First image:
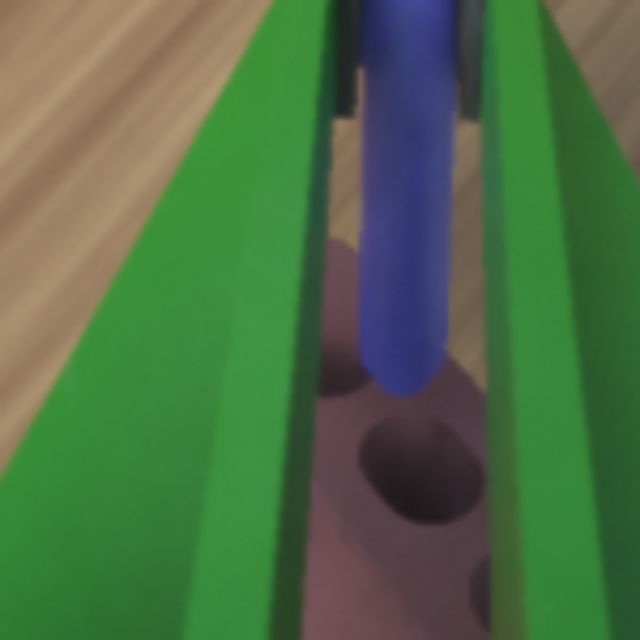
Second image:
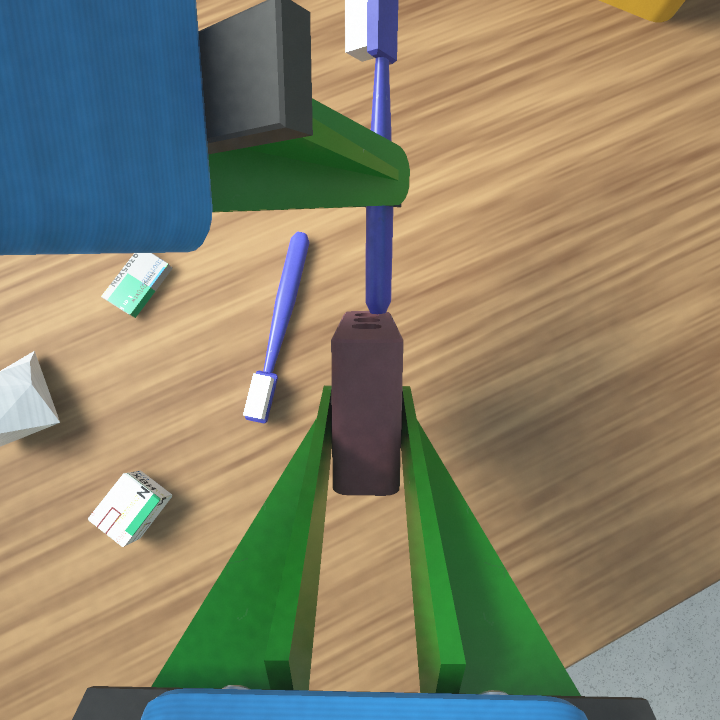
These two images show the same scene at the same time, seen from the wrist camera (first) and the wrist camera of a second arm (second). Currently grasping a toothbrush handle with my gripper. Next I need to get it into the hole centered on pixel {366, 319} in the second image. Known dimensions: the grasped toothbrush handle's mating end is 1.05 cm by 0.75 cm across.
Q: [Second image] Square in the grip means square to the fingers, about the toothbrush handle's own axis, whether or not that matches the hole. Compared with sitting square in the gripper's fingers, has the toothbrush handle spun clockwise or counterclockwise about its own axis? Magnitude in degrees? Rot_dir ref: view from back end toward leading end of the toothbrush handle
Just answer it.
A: 0 degrees
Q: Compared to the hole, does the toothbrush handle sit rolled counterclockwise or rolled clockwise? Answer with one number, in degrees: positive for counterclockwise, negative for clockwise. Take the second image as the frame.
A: -35
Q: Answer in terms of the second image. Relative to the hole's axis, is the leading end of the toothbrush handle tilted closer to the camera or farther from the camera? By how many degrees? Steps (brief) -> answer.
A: If it were straight, the toothbrush handle would be seen about 84° from end-on
It's seen about 81° from end-on
Its back end leans 84 - 81 = 3° closer to the camera, so its leading end points farther from the camera
Answer: 3 degrees farther
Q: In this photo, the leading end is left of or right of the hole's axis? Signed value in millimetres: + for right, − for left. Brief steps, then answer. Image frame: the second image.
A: Leading end at [378, 312], hole at [366, 319]
Gap along the axis ≈ 1.5 mm
Pushed straight in, it lands at [378, 317]
Its miss has a component of 11.3 px right
Scale that way ≈ 2.86 px/mm
Offset = 11.3 / 2.86 = 4.0 mm
Answer: 4.0
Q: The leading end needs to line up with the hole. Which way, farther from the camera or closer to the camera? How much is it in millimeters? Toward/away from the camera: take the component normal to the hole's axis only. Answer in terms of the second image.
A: 8.9 mm closer
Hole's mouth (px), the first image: [421, 467]
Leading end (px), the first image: [402, 366]
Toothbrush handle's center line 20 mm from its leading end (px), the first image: [405, 199]
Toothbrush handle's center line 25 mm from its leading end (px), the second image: [379, 240]
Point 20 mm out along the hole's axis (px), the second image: [367, 259]
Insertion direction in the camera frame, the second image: [0.00, 0.98, 0.21]
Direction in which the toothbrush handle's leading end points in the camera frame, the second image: [-0.01, 0.97, 0.26]
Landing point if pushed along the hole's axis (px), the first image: [402, 378]
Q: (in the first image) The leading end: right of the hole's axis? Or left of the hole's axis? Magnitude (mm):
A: 1.4 mm left
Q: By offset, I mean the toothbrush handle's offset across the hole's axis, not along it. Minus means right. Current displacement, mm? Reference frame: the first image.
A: 1.4 mm
